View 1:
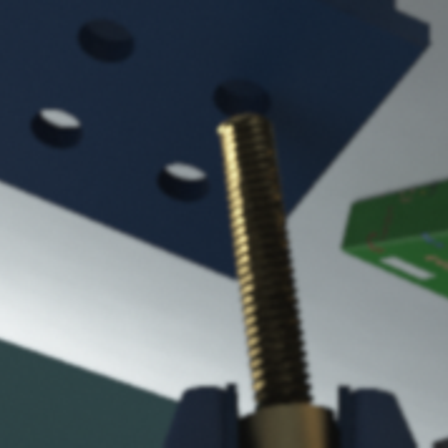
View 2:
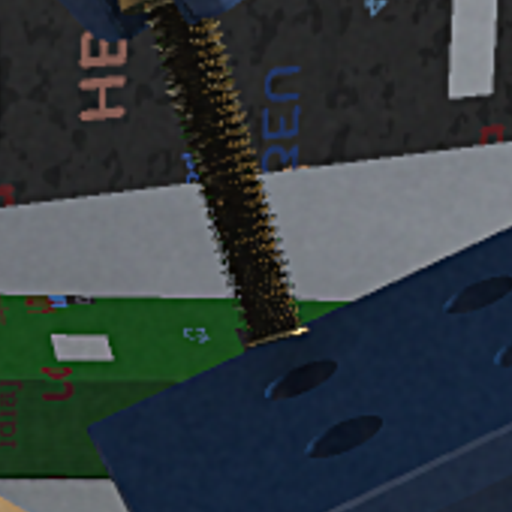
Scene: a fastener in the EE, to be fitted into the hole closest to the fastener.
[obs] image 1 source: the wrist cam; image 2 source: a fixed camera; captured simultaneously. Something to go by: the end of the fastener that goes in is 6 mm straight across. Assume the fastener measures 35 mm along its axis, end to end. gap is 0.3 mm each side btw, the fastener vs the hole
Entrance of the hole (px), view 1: (241, 100)
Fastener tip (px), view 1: (245, 125)
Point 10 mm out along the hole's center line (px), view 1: (232, 168)
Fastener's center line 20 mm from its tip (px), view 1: (271, 310)
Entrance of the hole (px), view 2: (301, 379)
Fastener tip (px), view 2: (277, 341)
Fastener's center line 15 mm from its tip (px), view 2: (226, 169)
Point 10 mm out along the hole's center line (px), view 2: (252, 276)
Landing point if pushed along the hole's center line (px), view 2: (295, 379)
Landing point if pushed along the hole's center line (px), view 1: (249, 100)

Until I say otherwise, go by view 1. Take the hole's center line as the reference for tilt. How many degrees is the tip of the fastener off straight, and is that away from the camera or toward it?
16°, toward the camera

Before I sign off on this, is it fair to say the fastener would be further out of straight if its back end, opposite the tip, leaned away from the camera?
Yes

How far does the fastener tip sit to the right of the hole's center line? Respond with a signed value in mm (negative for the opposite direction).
1

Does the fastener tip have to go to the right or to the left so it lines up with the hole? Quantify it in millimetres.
Left, 1 mm

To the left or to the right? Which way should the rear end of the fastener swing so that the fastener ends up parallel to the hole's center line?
Left
